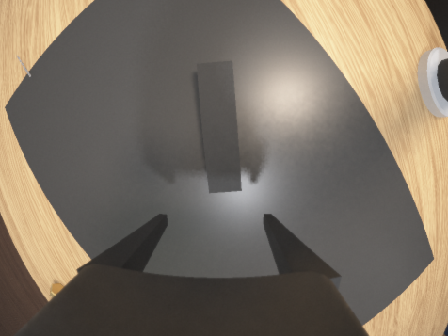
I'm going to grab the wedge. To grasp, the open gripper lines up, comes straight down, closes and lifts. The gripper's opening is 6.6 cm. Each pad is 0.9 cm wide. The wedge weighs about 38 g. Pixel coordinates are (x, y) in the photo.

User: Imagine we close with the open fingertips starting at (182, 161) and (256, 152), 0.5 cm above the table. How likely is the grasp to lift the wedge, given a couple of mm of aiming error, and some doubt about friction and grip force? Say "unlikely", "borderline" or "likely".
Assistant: likely
